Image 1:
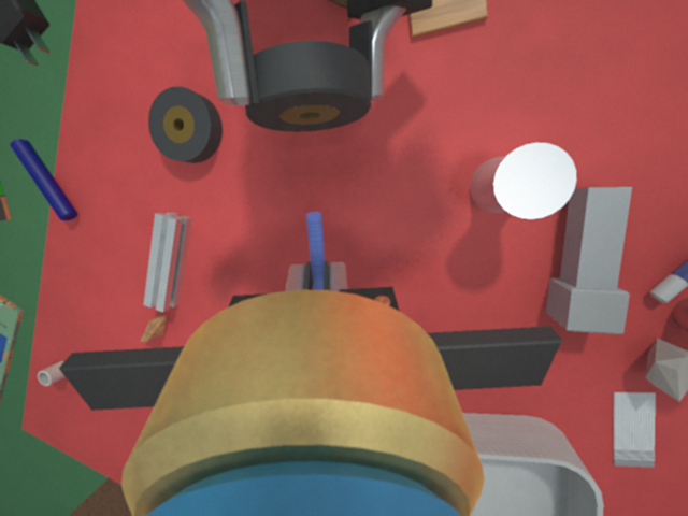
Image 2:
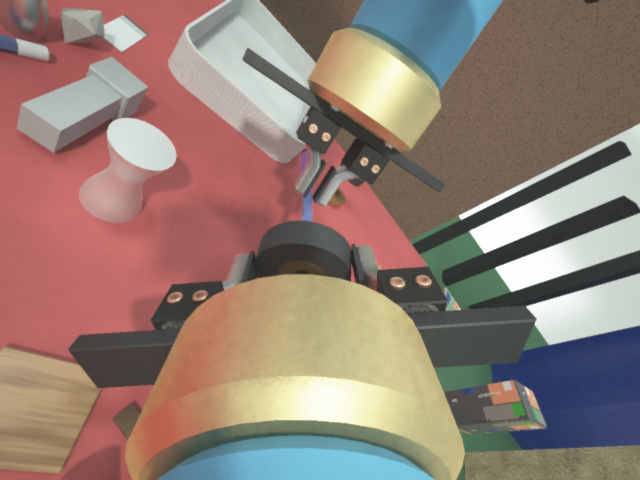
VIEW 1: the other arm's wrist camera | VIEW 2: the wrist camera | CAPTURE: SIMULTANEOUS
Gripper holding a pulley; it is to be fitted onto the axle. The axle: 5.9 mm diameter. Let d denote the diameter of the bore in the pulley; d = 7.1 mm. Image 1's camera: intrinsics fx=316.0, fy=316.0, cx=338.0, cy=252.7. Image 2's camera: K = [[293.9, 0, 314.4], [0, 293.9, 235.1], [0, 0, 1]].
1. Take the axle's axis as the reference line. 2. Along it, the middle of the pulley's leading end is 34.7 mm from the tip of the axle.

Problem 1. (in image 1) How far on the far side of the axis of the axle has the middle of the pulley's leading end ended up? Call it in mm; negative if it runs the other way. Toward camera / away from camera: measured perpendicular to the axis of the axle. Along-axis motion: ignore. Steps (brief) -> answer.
Image 1: leading end at (309, 115), axle at (313, 214)
Image 2: leading end at (306, 251), axle at (307, 218)
Let g be the gap along the axis, d the offset away from image 1's camera, and s the offset to the right in image 1
s ≈ 1.5 mm
In image 1 it looks 32.7 mm out along the axis: 0.96 g + 0.28 d = 32.7
In image 2 it looks 14.9 mm out along the axis: 0.49 g + 0.77 d - 0.4 s = 14.9
Solving: g = 34.6 mm, d = -1.9 mm
So: -1.9
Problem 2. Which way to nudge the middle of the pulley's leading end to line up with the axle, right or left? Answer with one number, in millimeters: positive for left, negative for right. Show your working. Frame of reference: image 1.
Leading end at (309, 115), axle at (313, 214)
Gap along the axis ≈ 34.7 mm
Pushed straight on, it lands at (317, 215)
Its miss has a component of 3.9 px right
Scale that way ≈ 2.62 px/mm
Offset = 3.9 / 2.62 = 1.5 mm
So: +1.5
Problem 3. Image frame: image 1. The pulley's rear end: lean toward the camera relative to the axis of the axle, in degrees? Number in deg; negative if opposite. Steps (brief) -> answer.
If it were straight, the pulley would be seen about 90° from end-on
It's seen about 107° from end-on
Its rear end leans 107 - 90 = 17° away from the camera, so its leading end points toward the camera
So: -17
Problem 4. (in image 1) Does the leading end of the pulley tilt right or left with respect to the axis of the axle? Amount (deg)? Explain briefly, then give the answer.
Leading end at (309, 115)
10 mm back along its center line: (306, 84)
If it were straight, that would be at (307, 82)
The difference has a component of 0.4 px left
At about 3.06 px/mm, that's 0.4 / 3.06 = 0.1 mm
Its rear end leans asin(0.1 / 10) = 1° that way, so its leading end points right
So: Right, 1 deg
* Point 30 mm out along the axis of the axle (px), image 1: (306, 130)
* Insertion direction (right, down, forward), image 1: [0.05, 0.91, 0.40]
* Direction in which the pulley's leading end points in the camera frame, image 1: [0.09, 0.99, 0.12]
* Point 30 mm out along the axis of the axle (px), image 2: (306, 250)
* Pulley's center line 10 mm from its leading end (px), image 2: (303, 269)
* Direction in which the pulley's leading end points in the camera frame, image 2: [0.11, -0.74, 0.66]
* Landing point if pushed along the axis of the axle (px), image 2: (306, 214)
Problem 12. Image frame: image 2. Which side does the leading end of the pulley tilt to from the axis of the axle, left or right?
Right
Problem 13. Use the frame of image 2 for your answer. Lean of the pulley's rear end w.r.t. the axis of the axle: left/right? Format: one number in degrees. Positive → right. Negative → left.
-7
